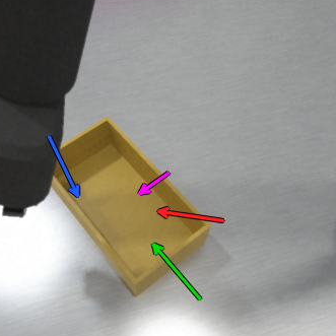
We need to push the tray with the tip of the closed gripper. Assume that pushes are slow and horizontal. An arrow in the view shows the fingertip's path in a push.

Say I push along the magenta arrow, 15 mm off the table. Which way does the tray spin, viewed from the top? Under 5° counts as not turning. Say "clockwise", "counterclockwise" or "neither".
neither
